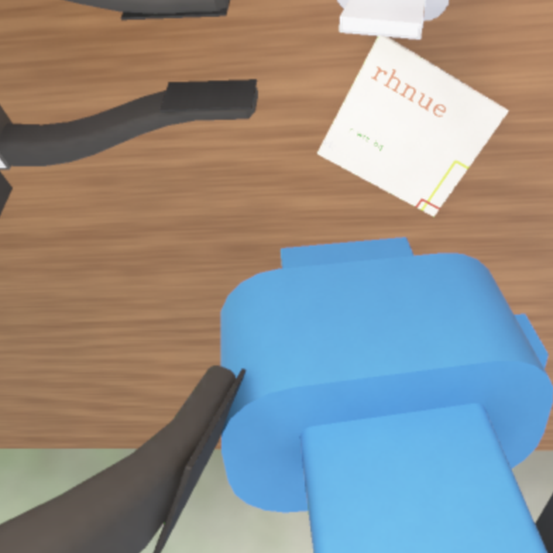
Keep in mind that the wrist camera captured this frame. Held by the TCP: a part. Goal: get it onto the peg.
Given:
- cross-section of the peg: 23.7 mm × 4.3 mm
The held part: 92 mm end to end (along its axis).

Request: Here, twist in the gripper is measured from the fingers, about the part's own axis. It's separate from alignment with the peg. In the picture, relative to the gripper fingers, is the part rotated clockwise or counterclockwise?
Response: It's rotated counterclockwise.
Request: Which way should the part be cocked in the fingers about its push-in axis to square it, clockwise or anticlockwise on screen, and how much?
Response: clockwise, 21.0°
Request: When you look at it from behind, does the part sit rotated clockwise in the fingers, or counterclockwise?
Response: counterclockwise
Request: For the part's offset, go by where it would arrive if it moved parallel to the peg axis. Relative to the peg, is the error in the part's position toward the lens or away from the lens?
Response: Away from the lens
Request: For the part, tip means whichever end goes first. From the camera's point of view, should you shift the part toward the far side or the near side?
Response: The near side
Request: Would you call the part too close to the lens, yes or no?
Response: No
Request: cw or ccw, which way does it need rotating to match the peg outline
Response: cw
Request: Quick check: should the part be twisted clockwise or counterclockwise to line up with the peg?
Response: clockwise
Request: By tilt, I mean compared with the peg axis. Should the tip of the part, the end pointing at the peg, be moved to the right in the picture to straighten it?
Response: Yes
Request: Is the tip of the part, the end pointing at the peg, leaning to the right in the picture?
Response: No
